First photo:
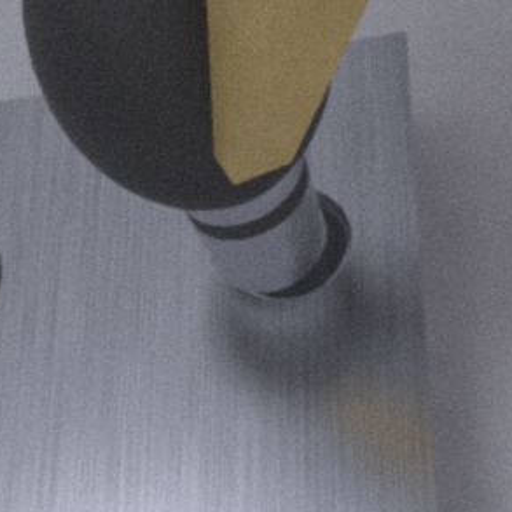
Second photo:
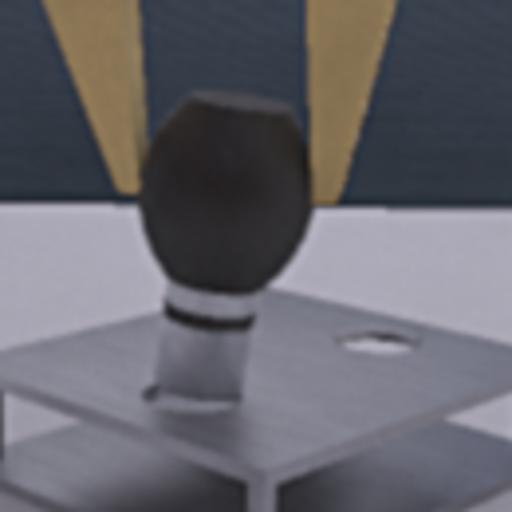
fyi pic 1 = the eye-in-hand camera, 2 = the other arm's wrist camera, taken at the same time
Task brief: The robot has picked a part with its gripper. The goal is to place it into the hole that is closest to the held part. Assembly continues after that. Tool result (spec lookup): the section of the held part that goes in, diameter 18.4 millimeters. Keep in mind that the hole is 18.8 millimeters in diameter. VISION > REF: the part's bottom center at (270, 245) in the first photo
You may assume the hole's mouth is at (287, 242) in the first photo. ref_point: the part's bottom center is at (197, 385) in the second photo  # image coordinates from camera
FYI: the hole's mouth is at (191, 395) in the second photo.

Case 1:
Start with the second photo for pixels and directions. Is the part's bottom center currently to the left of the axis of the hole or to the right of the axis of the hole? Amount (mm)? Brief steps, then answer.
Bottom at (197, 385), hole at (191, 395)
Gap along the axis ≈ 1.3 mm
Pushed straight in, it lands at (197, 391)
Its miss has a component of 5.7 px to the right
Scale that way ≈ 4.99 px/mm
Offset = 5.7 / 4.99 = 1.1 mm
=> 1.1 mm right
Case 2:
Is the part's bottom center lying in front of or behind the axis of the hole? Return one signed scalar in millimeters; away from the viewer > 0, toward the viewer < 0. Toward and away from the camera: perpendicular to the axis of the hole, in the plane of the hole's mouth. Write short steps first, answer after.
The second photo: bottom at (197, 385), hole at (191, 395)
The first photo: bottom at (270, 245), hole at (287, 242)
Let g be the gap along the axis, d the offset away from the second photo's camera, and s the offset to the right in the second photo
s ≈ 1.1 mm
In the second photo it looks 2.0 mm out along the axis: 0.95 g + 0.31 d = 2.0
In the first photo it looks -2.7 mm across the axis (right is positive): -0.89 d - 0.46 s = -2.7
Solving: g = 1.3 mm, d = 2.5 mm
=> 2.5
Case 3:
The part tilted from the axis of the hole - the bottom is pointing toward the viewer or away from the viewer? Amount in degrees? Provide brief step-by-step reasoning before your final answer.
If it were straight, the part would be seen about 72° from end-on
It's seen about 70° from end-on
Its upper end leans 72 - 70 = 2° toward the viewer, so its bottom points away from the viewer
=> 2 degrees away
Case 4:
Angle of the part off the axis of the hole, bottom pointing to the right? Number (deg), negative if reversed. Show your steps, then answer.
Bottom at (197, 385)
50 mm back along its center line: (234, 142)
If it were straight, that would be at (202, 138)
The difference has a component of 32.4 px to the right
At about 5.18 px/mm, that's 32.4 / 5.18 = 6.3 mm
Its upper end leans asin(6.3 / 50) = 7° that way, so its bottom points to the left
=> -7
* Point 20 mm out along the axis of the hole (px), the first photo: (262, 170)
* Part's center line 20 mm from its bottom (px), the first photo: (233, 160)
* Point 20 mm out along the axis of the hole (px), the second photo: (193, 298)
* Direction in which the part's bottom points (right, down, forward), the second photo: [-0.14, 0.96, 0.24]
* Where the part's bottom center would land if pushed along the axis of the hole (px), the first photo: (271, 249)
